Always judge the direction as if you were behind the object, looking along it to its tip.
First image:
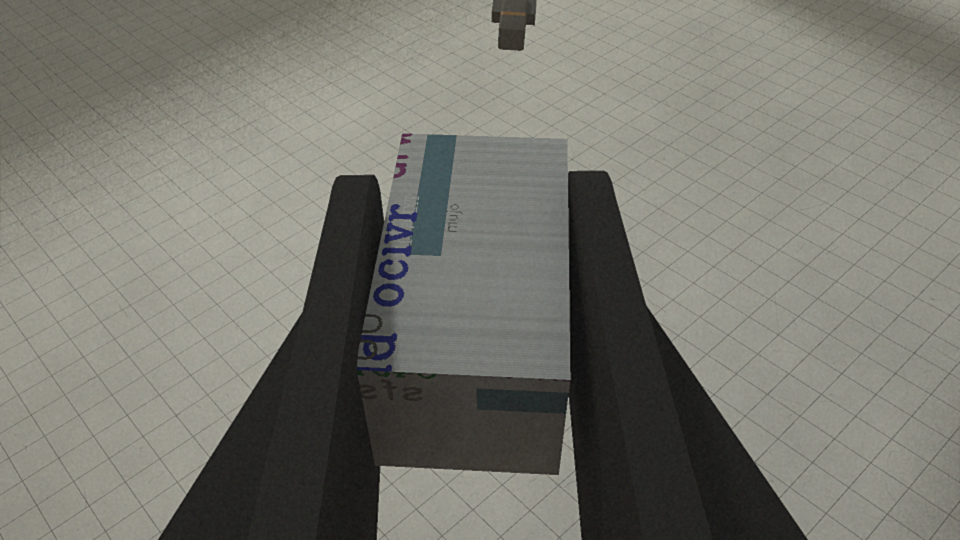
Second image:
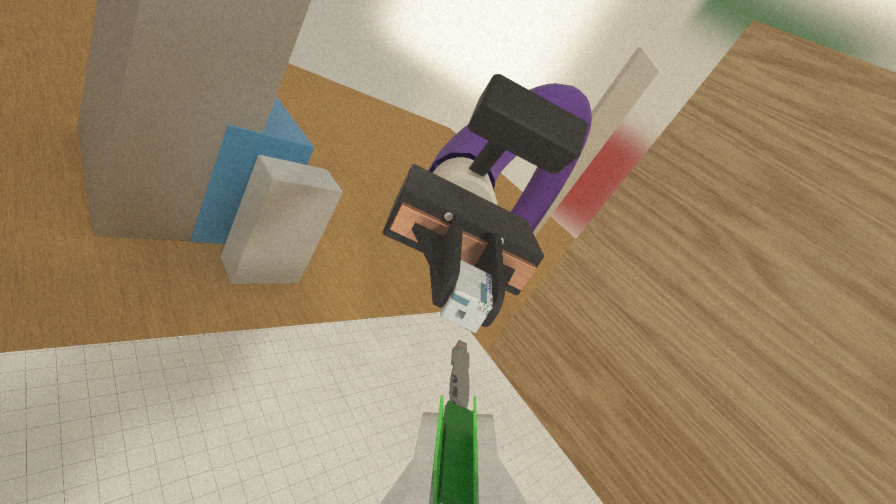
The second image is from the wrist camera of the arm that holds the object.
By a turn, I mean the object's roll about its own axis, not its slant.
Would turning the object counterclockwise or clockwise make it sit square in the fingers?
counterclockwise

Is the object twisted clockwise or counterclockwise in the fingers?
clockwise
